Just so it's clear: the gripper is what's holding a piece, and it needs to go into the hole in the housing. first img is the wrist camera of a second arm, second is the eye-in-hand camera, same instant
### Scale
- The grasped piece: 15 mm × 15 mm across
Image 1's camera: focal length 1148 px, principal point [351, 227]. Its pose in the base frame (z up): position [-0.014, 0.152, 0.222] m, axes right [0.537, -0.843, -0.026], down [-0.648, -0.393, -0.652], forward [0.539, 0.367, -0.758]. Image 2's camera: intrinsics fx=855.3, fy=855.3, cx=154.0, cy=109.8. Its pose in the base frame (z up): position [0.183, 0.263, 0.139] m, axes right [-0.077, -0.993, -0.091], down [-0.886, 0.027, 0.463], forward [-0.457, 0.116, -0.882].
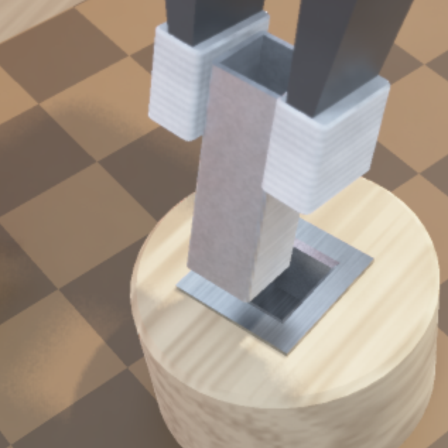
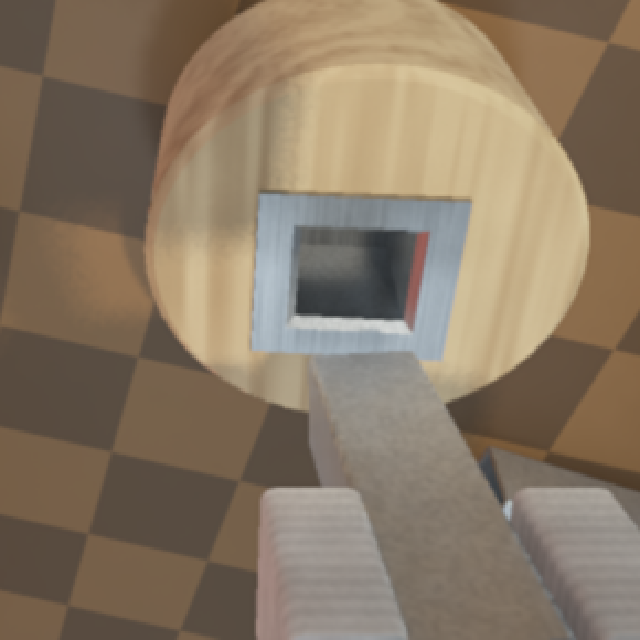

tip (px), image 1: [238, 264]
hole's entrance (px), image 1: [275, 271]
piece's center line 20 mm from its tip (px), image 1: [251, 186]
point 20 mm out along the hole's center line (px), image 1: [267, 207]
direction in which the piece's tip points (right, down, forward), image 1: [-0.18, 0.73, 0.65]
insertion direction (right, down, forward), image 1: [0.03, 0.65, 0.76]
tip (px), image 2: [362, 400]
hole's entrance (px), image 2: [354, 281]
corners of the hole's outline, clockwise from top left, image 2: [302, 232], [419, 238], [405, 327], [294, 321]
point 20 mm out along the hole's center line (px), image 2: [372, 381]
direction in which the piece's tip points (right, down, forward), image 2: [0.00, -0.25, 0.97]
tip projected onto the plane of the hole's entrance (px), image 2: [351, 335]
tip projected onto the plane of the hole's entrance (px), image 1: [245, 305]
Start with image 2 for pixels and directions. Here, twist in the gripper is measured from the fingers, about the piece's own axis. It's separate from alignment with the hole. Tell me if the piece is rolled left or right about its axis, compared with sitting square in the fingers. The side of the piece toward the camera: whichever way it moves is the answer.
left
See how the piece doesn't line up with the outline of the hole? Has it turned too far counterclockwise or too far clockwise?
counterclockwise
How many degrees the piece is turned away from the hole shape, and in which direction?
3° counterclockwise
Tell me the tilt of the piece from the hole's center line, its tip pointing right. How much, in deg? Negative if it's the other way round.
-8
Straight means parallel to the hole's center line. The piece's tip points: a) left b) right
a
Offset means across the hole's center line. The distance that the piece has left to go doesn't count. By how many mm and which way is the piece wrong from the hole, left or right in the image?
2 mm left
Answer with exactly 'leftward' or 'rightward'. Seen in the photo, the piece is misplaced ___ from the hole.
leftward
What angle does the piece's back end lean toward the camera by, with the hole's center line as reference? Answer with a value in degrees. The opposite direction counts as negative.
12
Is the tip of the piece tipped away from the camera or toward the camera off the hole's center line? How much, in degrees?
12° away
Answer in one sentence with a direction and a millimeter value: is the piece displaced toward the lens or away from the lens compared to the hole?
It is displaced 10 mm away from the lens.
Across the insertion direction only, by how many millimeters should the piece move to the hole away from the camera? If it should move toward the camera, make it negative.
-10 mm
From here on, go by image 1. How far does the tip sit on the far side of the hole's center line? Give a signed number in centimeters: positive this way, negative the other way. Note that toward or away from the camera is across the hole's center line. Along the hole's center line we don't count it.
-0.8
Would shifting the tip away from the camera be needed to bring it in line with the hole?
yes
